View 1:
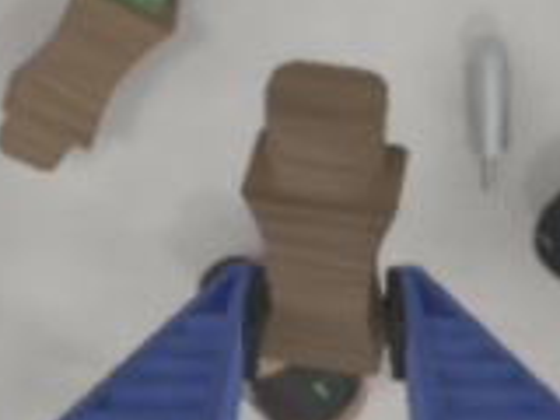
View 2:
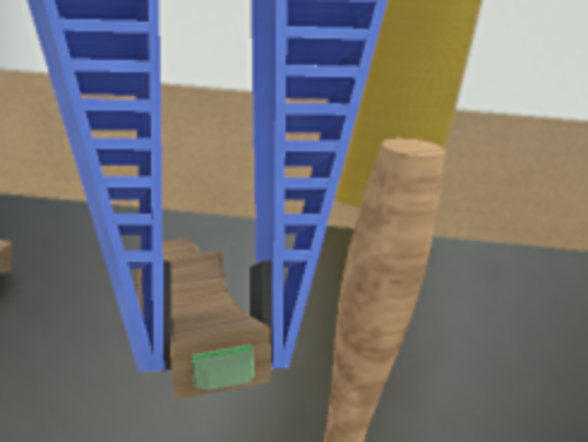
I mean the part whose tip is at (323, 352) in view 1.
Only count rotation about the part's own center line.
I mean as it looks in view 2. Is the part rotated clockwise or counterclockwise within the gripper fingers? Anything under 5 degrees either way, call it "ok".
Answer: counterclockwise

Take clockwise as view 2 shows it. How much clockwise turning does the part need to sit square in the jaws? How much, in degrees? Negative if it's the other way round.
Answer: 10.2

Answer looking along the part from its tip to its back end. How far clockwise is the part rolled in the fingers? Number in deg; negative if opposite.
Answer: -10.2
